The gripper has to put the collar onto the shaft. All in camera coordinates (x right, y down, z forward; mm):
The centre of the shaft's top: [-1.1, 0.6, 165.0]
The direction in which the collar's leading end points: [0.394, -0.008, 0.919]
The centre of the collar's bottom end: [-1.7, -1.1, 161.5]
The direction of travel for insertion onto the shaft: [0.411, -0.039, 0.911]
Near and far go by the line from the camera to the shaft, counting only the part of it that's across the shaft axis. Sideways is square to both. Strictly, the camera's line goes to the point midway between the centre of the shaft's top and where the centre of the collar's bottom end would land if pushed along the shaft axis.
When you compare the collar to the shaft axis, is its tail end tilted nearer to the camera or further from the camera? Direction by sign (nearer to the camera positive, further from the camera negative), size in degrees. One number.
1
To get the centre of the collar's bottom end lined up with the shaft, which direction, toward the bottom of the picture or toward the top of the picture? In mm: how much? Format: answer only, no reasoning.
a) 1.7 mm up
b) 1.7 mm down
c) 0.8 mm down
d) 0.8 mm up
b
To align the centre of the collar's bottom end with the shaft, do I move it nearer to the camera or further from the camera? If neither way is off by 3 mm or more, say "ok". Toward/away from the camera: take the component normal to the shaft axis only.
ok
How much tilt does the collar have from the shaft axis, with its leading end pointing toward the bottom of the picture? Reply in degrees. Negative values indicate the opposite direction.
2
